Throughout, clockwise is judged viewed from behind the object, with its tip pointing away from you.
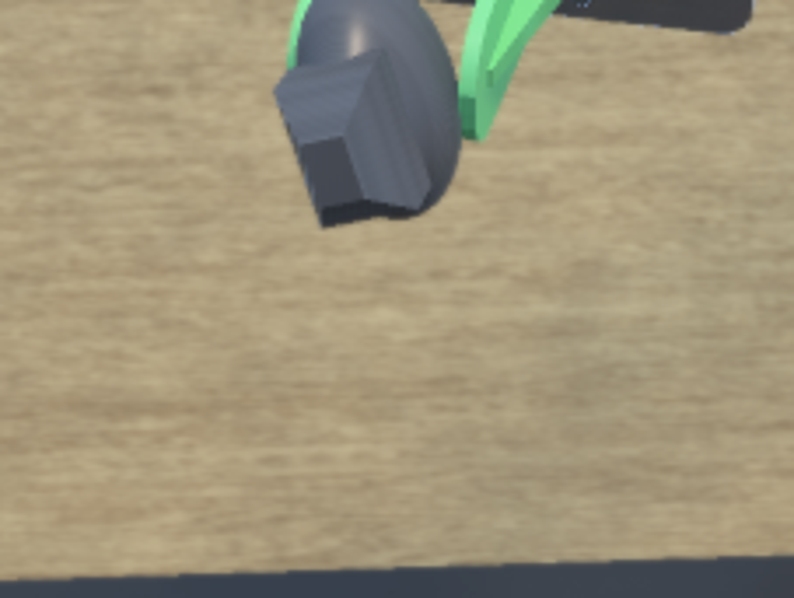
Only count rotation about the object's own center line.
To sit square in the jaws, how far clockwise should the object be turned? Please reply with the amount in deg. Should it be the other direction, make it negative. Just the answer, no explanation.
-20
